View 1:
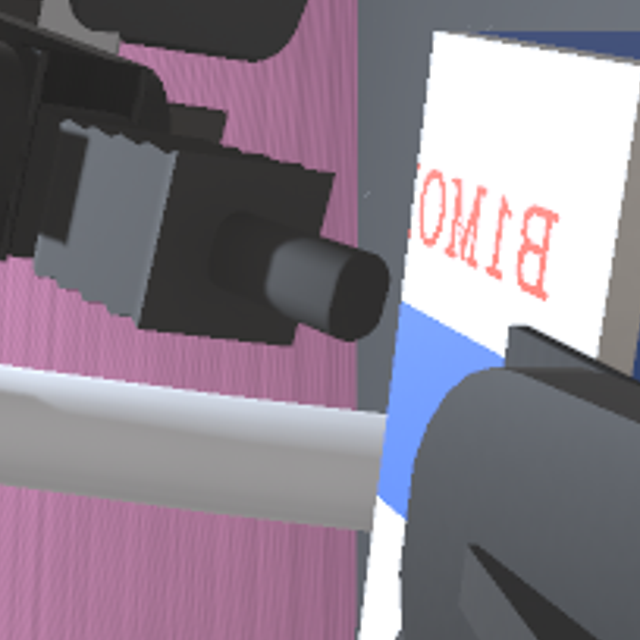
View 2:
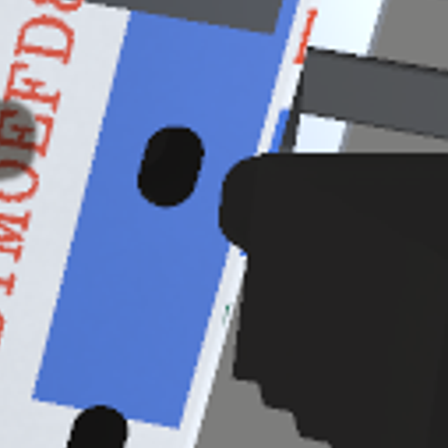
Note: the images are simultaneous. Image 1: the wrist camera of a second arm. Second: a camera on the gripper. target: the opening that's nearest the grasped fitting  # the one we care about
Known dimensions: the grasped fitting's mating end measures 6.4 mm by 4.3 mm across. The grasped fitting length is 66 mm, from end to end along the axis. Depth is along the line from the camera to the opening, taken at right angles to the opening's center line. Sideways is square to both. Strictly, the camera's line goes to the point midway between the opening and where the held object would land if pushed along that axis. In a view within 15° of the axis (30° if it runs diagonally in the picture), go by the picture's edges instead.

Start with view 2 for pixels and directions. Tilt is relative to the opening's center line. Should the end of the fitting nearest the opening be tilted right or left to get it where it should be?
right
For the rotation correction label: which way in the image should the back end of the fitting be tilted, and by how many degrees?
Left, 11°
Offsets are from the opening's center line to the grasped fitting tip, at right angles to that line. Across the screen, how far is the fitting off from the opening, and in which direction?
2.5 mm to the right
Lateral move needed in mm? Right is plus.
-2.5 mm
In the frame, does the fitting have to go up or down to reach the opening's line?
It has to go down in the frame.
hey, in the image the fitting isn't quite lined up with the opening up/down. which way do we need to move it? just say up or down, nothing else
down
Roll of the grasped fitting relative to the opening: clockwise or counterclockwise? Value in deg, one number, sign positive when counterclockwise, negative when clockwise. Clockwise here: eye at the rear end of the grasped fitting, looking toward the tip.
9
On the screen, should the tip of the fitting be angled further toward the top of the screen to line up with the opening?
No
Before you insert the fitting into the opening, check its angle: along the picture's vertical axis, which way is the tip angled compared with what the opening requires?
Up
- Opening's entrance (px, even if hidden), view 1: (514, 395)
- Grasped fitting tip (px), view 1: (359, 298)
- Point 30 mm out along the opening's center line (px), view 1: (335, 289)
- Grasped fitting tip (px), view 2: (249, 200)
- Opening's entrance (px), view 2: (170, 166)
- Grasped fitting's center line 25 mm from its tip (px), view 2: (413, 301)
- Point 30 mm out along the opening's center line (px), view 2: (236, 250)
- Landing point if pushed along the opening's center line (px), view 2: (205, 152)
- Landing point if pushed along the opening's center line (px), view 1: (479, 368)
